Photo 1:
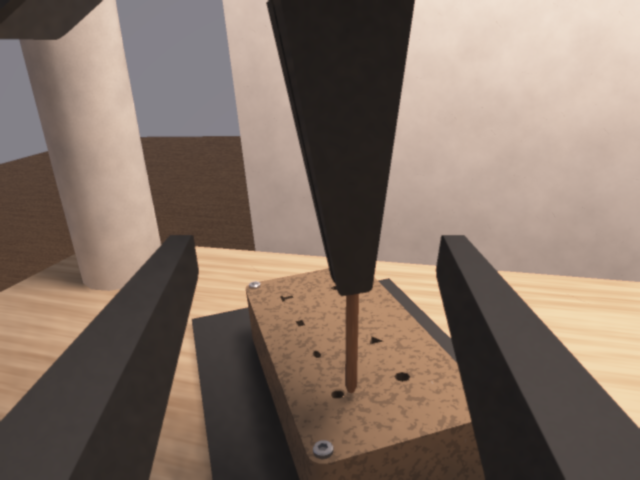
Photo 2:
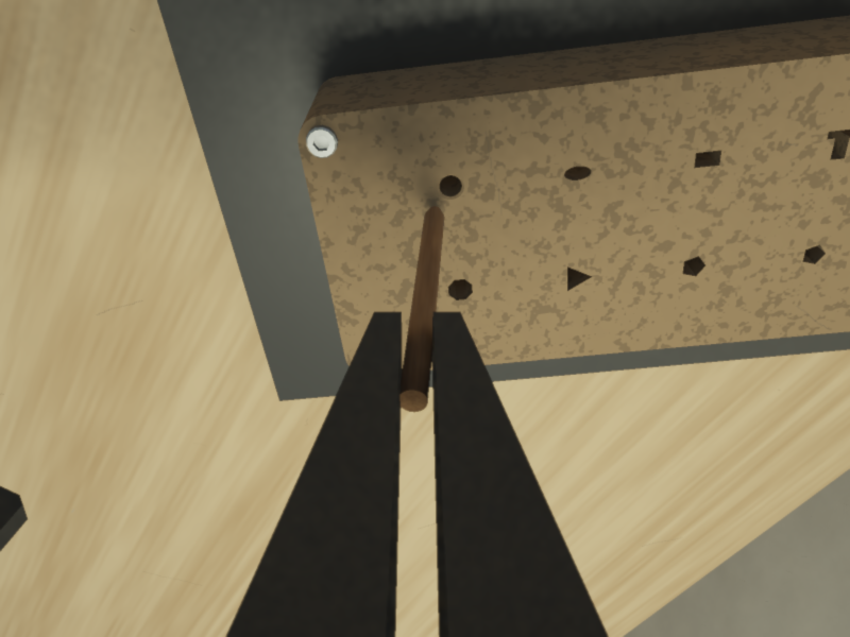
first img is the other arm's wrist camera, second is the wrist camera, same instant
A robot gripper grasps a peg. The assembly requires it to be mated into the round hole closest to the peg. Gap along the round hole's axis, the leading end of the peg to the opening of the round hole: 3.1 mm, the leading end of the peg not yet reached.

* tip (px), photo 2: [434, 211]
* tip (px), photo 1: [351, 390]
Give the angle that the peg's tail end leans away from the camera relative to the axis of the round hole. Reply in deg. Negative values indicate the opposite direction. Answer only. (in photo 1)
-4
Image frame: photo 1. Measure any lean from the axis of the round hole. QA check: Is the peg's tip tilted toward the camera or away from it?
The tip is tilted 4° away from the camera.
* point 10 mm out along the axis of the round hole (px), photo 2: [452, 205]
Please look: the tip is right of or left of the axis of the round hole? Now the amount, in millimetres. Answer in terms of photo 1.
right, 5 mm
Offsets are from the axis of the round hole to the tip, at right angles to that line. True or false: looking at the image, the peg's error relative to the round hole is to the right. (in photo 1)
True
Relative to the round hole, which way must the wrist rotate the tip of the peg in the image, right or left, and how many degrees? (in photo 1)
Right, 4 degrees
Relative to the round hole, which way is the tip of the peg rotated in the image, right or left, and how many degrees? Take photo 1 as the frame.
Left, 4 degrees
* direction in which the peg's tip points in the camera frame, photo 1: [0.01, 0.90, 0.43]
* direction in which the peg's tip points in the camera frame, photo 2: [0.07, -0.59, 0.80]
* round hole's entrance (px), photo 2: [450, 187]
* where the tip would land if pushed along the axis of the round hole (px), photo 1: [351, 397]
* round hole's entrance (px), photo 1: [337, 393]
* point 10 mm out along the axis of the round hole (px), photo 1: [335, 372]
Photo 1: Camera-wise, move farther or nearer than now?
Farther
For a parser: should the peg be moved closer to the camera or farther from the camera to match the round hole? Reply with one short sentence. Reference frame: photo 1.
It should be moved farther from the camera.
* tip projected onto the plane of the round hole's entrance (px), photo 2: [434, 206]
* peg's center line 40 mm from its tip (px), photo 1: [352, 301]
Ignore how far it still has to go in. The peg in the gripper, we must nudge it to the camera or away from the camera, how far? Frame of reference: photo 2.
To the camera, 4 mm.
